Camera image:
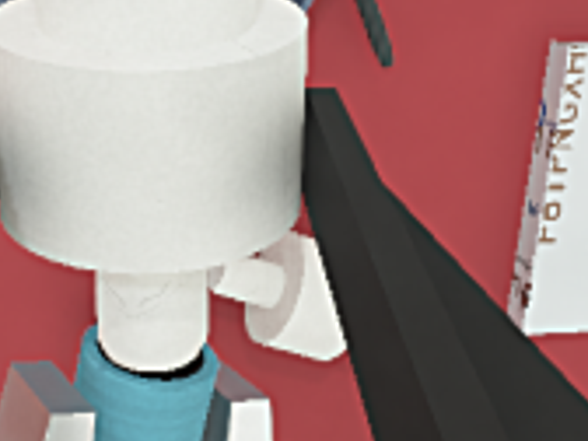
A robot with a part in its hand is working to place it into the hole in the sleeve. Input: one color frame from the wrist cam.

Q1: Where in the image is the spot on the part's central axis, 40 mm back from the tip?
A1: [147, 78]

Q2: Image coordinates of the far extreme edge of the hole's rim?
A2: [156, 323]

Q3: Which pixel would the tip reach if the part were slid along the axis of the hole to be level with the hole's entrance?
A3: [150, 355]

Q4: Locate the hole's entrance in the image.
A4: [150, 349]

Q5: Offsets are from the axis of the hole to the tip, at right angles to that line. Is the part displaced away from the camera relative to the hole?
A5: No

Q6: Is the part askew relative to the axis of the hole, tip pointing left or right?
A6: right

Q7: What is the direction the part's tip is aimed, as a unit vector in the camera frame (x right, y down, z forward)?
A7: [0.01, 0.92, 0.39]

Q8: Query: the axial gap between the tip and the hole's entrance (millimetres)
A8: 1.9 mm

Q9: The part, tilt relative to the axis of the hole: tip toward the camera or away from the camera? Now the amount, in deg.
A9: away, 4.0 degrees

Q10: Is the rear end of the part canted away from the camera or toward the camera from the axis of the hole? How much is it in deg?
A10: toward, 4.0 degrees

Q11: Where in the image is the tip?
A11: [153, 344]

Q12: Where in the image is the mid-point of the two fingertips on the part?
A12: [148, 127]

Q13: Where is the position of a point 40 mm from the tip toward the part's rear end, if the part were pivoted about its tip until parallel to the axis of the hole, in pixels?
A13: [209, 78]
